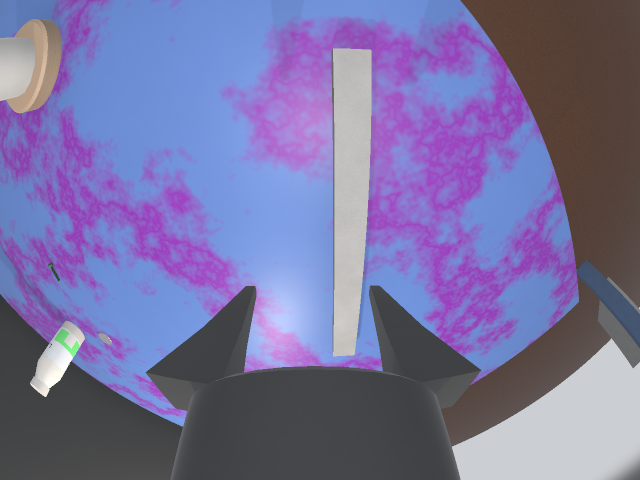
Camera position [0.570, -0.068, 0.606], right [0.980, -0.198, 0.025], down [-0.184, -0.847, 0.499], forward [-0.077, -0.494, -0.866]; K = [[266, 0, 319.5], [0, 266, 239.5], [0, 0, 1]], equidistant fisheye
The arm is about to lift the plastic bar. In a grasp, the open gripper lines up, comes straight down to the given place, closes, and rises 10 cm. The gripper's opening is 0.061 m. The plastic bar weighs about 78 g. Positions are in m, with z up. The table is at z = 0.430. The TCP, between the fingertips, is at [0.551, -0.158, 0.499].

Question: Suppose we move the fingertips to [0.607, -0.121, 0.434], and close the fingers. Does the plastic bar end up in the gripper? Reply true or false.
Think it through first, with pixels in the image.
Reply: Open fingertips: [337, 168] and [423, 172]
Their height above the table: 0.004 m
Way in: a finger hits the plastic bar at [339, 176].
Answer: false

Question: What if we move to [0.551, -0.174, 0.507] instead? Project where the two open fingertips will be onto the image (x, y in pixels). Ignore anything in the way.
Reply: [263, 319] and [373, 318]

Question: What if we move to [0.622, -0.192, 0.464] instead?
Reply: [380, 276] and [456, 273]

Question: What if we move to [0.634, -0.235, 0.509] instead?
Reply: [412, 359] and [483, 347]

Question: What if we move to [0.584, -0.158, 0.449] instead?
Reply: [315, 233] and [402, 233]

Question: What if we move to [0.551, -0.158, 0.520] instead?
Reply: [249, 318] and [376, 317]

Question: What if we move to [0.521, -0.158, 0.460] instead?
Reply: [226, 258] and [315, 259]

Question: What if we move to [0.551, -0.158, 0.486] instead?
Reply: [259, 275] and [365, 275]
